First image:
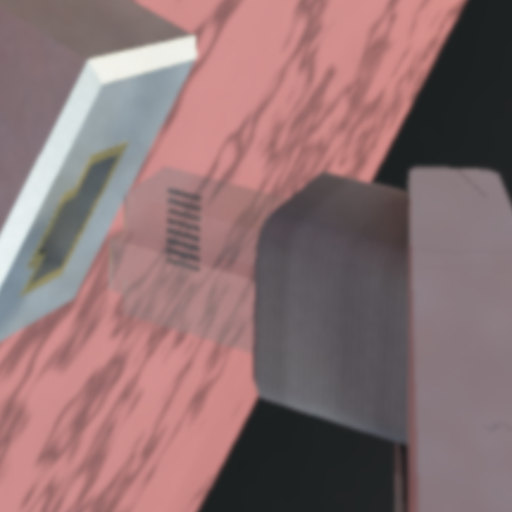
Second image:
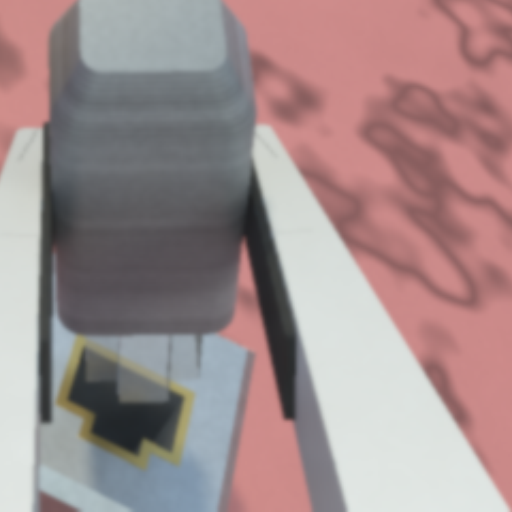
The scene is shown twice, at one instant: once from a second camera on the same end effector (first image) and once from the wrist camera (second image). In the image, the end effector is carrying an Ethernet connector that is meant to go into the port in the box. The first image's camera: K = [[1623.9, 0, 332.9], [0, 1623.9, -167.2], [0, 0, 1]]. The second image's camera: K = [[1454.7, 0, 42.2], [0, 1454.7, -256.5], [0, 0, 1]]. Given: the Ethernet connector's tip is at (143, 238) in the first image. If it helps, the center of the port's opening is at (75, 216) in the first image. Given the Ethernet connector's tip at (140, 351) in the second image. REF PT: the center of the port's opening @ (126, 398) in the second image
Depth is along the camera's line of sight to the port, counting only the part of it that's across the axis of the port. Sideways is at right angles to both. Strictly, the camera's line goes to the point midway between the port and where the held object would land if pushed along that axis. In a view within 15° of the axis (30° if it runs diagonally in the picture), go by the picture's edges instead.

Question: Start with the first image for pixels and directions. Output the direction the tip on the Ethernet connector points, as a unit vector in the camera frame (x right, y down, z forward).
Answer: [-0.89, -0.13, 0.43]

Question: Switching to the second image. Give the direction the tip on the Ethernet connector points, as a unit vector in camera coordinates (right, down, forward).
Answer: [0.03, 0.77, 0.63]

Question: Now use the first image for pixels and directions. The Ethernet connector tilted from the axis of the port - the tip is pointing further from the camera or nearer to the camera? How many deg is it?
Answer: 17.8° further

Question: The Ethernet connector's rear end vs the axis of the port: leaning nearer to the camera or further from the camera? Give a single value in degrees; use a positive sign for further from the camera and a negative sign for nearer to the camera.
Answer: -17.8

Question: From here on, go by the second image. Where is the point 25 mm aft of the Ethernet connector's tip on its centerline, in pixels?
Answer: (145, 216)

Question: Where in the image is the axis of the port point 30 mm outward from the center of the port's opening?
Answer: (241, 224)

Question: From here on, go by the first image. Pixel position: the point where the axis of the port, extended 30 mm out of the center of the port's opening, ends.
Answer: (362, 394)

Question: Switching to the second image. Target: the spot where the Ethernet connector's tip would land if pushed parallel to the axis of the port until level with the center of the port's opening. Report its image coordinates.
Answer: (119, 384)

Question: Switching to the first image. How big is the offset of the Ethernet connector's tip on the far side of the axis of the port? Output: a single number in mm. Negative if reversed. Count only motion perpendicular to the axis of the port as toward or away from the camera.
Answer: +0.8

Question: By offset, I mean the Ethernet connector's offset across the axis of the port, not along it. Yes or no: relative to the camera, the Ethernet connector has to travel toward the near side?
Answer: Yes

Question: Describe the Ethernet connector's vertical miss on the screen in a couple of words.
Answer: Too far up

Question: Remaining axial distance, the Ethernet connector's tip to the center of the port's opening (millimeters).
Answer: 6.2 mm

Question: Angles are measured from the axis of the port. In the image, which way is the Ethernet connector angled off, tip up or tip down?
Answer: Tip down

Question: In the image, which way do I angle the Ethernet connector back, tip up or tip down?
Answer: Tip up

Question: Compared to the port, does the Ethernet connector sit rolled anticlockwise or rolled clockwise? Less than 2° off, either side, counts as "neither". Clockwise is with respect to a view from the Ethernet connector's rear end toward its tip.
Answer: anticlockwise

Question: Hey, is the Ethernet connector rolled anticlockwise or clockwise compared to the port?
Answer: anticlockwise

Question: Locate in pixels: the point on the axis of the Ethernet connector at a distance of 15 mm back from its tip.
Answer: (289, 280)

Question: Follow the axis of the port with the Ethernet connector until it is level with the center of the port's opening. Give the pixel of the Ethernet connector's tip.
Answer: (86, 203)

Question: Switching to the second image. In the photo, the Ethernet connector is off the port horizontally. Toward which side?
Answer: The left side

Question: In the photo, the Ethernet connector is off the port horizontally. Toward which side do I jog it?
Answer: The right side
